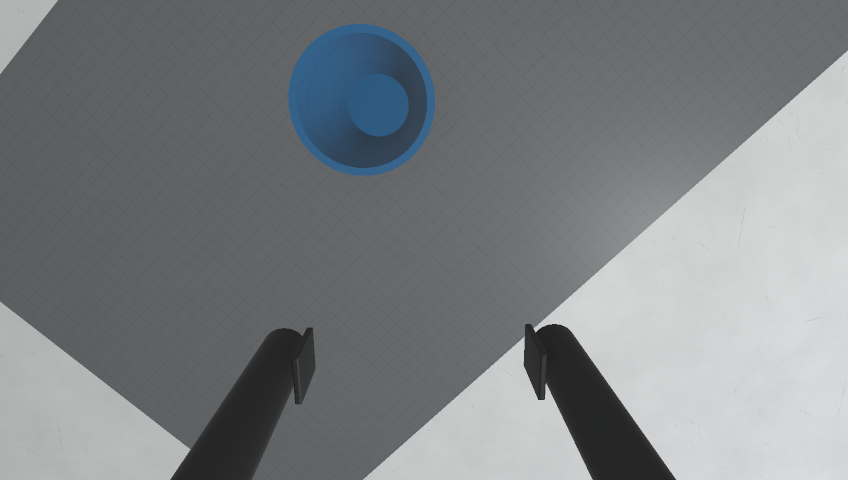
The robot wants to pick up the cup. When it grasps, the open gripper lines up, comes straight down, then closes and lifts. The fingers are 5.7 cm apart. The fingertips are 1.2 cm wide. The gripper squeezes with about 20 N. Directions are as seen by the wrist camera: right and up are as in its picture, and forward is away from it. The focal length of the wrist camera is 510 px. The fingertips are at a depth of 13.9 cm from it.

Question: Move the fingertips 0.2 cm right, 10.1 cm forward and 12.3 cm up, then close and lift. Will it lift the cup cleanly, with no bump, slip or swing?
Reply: No.
